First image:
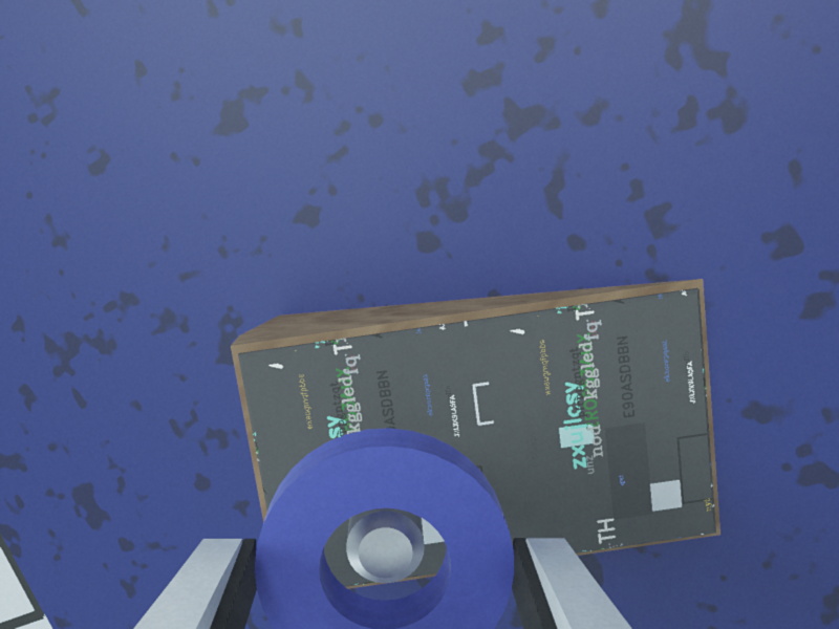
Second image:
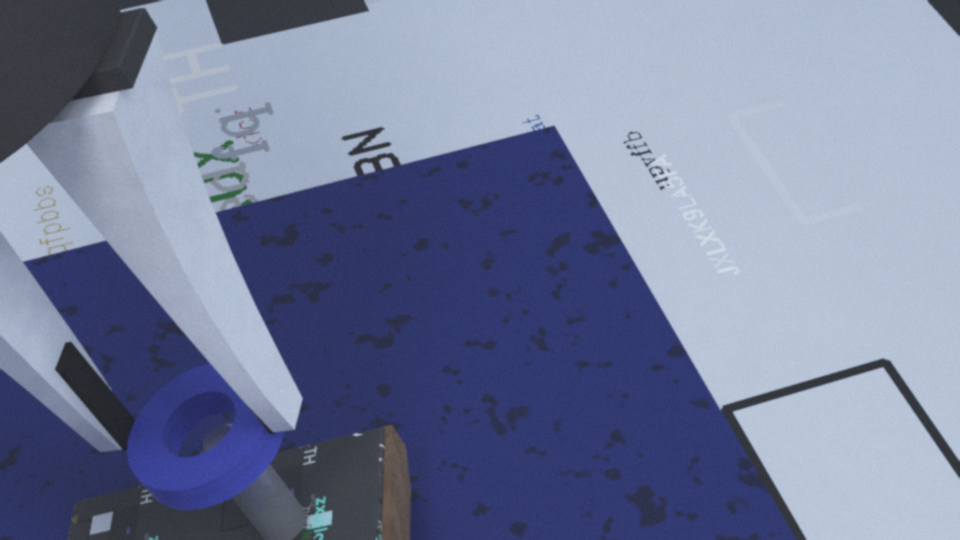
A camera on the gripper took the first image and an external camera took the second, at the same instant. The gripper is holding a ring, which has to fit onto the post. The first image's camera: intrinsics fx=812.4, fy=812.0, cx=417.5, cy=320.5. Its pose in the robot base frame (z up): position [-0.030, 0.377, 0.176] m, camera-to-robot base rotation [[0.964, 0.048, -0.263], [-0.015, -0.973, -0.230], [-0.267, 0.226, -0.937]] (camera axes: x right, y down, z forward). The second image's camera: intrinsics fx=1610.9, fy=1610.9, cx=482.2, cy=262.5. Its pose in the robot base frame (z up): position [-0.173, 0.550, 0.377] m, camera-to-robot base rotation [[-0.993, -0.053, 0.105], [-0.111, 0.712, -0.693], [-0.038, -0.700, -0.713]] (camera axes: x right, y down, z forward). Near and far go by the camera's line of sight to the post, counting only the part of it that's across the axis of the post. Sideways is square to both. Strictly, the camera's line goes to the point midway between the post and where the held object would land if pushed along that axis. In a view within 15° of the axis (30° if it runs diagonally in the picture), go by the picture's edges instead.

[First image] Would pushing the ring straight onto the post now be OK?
Yes. It's lined up and straight, so guide it straight on.
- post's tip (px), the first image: [385, 553]
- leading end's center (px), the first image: [385, 543]
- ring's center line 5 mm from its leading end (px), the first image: [385, 558]
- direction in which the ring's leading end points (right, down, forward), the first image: [-0.04, -0.19, 0.98]
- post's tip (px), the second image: [219, 439]
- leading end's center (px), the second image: [214, 444]
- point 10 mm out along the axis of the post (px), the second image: [200, 415]
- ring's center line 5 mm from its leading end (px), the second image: [205, 432]
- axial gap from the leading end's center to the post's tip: 1.4 mm
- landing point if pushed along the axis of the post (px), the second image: [216, 447]
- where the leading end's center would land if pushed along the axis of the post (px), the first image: [385, 539]

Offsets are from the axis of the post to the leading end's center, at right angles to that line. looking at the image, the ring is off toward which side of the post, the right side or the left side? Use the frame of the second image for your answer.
the left side

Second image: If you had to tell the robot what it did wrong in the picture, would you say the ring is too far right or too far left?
I'd say it's too far left.
